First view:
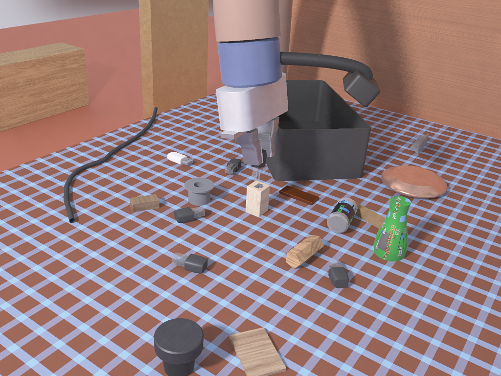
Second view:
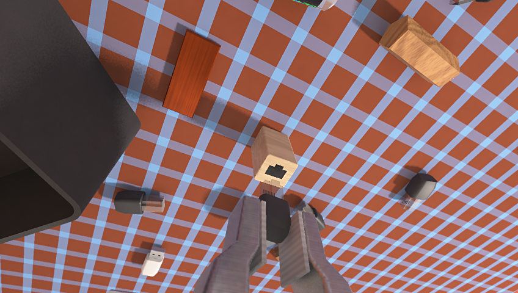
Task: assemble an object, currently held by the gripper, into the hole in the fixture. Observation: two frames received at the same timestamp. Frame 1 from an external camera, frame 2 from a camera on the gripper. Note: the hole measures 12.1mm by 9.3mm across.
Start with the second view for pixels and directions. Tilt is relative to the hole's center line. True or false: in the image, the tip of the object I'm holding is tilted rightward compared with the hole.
True
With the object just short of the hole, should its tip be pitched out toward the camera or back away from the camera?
Out toward the camera
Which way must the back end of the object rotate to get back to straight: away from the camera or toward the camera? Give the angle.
Away from the camera, 4°
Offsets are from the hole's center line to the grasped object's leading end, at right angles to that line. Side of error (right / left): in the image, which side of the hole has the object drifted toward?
Left
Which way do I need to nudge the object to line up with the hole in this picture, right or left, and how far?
Right, 4.2 mm
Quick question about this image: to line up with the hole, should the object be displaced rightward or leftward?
It should be displaced rightward.
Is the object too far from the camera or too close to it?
Too far from the camera, by 2.7 mm.
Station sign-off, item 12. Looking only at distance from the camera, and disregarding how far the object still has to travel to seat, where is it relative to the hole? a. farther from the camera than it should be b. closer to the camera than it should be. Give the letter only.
a
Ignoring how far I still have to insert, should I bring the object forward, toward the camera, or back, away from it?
I should bring it forward.
